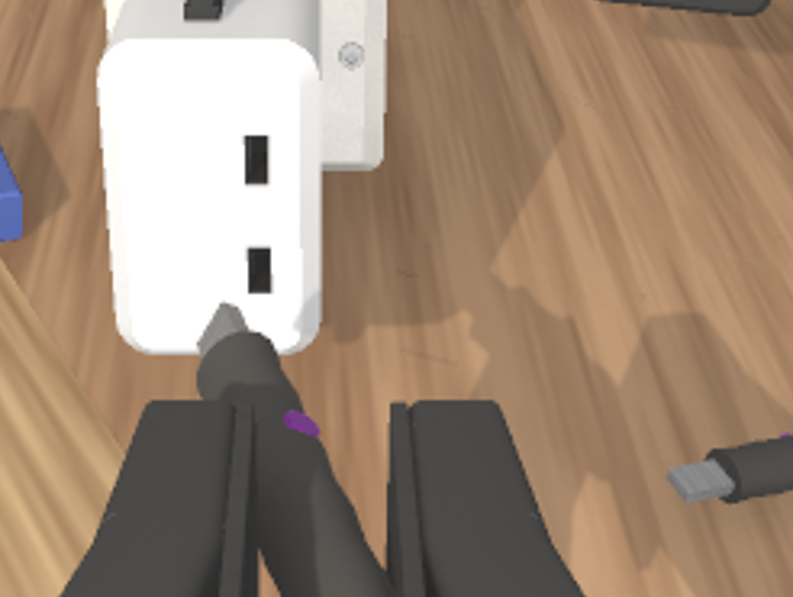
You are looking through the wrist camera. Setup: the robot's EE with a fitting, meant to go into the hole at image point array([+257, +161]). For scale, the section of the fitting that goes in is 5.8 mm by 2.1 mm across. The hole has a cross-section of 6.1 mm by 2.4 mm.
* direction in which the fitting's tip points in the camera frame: [-0.29, -0.41, 0.86]
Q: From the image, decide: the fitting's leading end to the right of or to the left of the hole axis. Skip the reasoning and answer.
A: left
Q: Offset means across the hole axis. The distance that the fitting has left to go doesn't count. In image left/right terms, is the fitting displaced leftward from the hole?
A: Yes
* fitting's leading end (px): (217, 324)
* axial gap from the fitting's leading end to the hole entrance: 23.4 mm
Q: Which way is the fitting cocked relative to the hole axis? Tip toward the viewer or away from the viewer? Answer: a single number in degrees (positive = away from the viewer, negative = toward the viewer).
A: 3
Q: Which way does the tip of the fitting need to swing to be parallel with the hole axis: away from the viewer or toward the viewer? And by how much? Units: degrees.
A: toward, 3 degrees
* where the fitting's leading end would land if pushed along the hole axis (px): (230, 220)
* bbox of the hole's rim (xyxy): [246, 138, 267, 183]
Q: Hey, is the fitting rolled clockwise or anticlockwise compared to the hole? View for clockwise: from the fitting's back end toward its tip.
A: clockwise
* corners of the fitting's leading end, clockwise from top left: (221, 299), (238, 305), (212, 349), (196, 343)
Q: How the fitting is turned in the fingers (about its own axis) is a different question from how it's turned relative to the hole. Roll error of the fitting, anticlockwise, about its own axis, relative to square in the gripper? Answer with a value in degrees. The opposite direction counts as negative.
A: -31
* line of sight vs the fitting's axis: 35 degrees
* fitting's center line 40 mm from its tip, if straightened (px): (183, 593)
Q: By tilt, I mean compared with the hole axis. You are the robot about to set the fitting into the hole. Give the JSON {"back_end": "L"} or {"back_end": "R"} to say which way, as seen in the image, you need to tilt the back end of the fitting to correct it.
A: {"back_end": "L"}
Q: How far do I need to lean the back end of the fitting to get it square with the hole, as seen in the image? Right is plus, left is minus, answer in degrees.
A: -17°
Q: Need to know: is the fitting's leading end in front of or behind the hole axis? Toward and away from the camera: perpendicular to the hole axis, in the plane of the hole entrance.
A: behind
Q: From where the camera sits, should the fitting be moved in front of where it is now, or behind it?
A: in front
